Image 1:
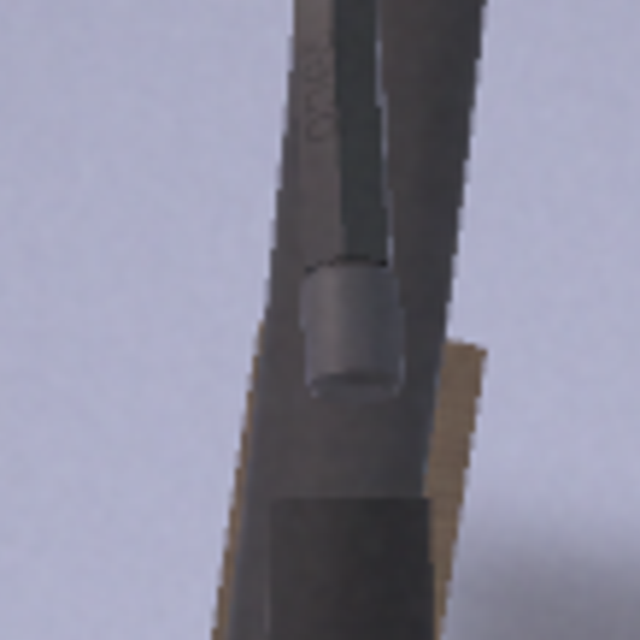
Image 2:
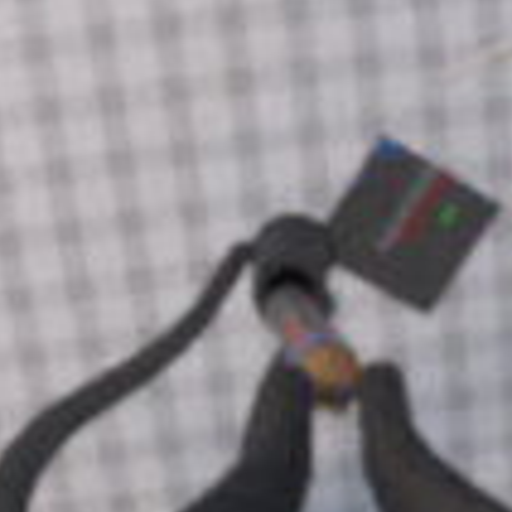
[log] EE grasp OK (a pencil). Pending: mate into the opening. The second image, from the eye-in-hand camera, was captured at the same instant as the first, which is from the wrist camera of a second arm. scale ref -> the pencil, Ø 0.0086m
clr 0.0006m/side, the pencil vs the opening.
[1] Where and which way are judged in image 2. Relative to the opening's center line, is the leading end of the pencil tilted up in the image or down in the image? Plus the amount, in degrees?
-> 10 degrees down
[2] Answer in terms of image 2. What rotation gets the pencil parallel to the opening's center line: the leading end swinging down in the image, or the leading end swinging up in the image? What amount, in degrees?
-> 10 degrees up
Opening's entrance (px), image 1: (347, 498)
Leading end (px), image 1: (356, 395)
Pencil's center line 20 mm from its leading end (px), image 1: (345, 181)
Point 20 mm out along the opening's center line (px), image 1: (344, 271)
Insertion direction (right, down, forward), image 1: [0.01, 0.99, 0.12]
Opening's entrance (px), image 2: (289, 291)
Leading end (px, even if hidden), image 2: (289, 311)
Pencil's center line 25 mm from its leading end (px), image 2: (296, 323)
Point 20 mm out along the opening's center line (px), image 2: (287, 319)
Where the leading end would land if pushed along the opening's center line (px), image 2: (290, 299)
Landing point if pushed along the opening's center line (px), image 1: (357, 498)
